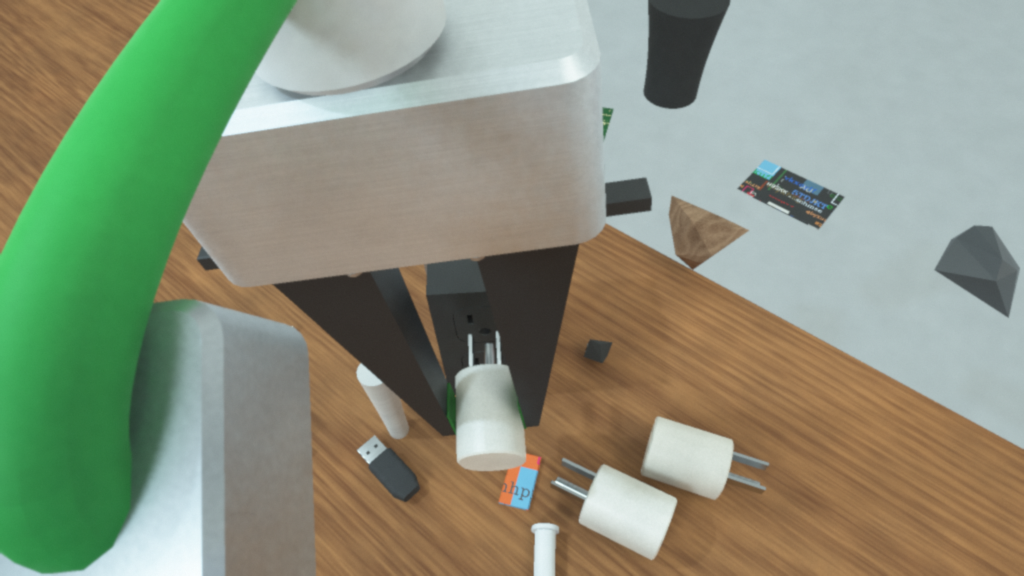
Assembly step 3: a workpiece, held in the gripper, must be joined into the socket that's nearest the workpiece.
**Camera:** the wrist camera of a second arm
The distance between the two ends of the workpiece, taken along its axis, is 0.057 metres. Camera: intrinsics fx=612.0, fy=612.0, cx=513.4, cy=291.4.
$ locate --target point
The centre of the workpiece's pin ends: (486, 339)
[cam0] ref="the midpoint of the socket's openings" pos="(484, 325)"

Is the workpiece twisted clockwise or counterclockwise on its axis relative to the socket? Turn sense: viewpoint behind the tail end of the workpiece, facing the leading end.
counterclockwise

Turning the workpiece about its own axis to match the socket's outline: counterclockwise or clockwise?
clockwise

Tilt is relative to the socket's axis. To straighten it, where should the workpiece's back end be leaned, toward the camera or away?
It should be leaned toward the camera.

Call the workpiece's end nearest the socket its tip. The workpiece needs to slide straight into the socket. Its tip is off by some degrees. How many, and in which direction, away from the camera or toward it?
9 degrees, toward the camera.

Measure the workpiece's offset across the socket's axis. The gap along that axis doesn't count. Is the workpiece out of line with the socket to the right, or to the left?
right

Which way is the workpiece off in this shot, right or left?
It's off to the right.
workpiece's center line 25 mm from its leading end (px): (489, 390)
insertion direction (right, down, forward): [-0.05, -0.80, 0.60]
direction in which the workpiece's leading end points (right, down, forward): [-0.06, -0.88, 0.48]
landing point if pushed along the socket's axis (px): (486, 324)
